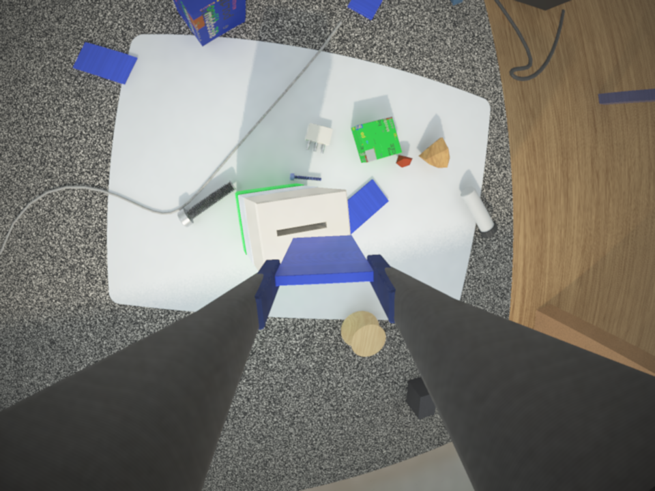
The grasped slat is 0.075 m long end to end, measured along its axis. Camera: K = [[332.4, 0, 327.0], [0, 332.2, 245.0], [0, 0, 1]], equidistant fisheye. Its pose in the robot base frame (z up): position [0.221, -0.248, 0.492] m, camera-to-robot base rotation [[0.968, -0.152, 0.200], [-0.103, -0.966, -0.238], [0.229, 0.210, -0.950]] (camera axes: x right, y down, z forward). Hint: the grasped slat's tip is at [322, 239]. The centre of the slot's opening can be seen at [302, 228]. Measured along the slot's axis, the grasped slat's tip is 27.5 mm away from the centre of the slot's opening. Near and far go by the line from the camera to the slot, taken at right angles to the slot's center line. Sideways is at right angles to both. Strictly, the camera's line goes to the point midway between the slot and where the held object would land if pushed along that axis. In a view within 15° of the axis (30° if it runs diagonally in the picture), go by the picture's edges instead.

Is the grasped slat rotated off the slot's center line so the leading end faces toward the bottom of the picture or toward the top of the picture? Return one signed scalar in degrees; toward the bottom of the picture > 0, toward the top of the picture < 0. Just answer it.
-8
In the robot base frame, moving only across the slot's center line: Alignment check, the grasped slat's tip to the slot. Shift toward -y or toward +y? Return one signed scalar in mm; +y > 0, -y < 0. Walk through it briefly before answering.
Move toward the bottom of the picture ≈ -0.2 mm, along [-0.56, -0.82, 0.08]
Move further from the camera ≈ -3.7 mm, along [0.81, -0.57, -0.11]
y: -0.2 × -0.82 + -3.7 × -0.57 = 2.3 mm
Answer: 2.3
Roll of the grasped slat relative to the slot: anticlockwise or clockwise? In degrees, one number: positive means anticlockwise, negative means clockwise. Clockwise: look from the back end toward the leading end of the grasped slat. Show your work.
Across its leading end, its midline runs from [293, 240] to [351, 237]
Matched to the slot, that would run from [293, 242] to [351, 235]
So it's rolled about 4° clockwise
Answer: -4
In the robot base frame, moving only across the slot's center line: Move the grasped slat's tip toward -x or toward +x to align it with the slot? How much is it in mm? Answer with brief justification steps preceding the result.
Move toward the bottom of the picture ≈ -0.2 mm, along [-0.56, -0.82, 0.08]
Move further from the camera ≈ -3.7 mm, along [0.81, -0.57, -0.11]
x: -0.2 × -0.56 + -3.7 × 0.81 = -2.9 mm
Answer: -x, 2.9 mm
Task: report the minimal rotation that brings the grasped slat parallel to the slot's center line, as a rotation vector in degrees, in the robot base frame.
[3, 19, 0]
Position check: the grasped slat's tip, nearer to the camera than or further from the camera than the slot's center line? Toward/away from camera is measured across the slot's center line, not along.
further
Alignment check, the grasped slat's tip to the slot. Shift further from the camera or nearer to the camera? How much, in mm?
nearer, 3.7 mm
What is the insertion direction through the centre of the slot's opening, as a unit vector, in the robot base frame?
[-0.13, 0.00, -0.99]
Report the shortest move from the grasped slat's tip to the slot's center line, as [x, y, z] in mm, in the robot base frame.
[-2.9, 2.3, 0.4]
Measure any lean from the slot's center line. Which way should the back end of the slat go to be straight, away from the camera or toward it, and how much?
Away from the camera, 18 degrees.
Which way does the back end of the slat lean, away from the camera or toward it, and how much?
Toward the camera, 18 degrees.
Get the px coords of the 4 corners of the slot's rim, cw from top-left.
[276, 230], [326, 221], [327, 227], [277, 236]
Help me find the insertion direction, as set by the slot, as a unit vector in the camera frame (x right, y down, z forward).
[-0.36, -0.19, 0.92]
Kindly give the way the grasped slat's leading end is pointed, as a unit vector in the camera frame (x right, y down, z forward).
[-0.02, -0.19, 0.98]
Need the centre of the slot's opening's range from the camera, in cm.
20.4 cm
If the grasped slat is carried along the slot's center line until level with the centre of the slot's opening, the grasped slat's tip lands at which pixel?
[307, 231]
